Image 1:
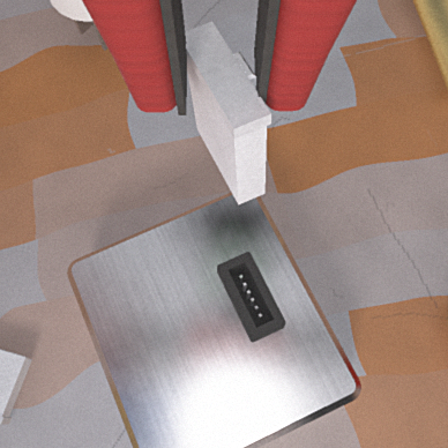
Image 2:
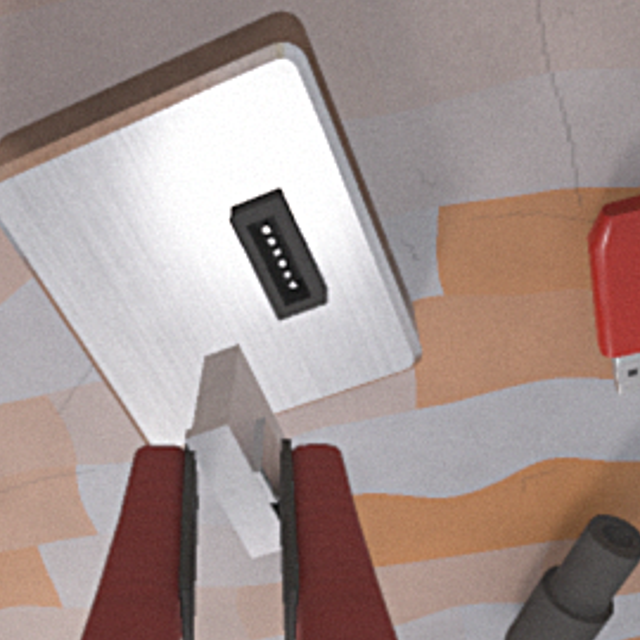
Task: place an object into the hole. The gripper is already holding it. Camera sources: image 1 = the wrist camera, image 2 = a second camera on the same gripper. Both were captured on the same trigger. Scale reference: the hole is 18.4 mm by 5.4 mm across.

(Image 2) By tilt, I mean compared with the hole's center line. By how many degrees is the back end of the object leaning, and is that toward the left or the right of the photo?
2.0°, toward the left.
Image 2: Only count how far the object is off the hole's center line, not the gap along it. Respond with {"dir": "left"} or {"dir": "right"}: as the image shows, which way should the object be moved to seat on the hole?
{"dir": "right"}
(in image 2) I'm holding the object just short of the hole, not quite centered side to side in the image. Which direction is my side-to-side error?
Leftward.
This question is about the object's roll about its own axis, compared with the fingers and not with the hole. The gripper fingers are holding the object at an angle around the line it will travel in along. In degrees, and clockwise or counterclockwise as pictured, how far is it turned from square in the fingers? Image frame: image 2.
23.8 degrees, counterclockwise
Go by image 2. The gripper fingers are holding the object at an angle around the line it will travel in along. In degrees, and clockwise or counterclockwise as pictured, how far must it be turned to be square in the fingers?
23.8 degrees, clockwise
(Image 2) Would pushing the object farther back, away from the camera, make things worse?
No
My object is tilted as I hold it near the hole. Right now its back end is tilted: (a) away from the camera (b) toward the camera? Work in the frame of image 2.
b
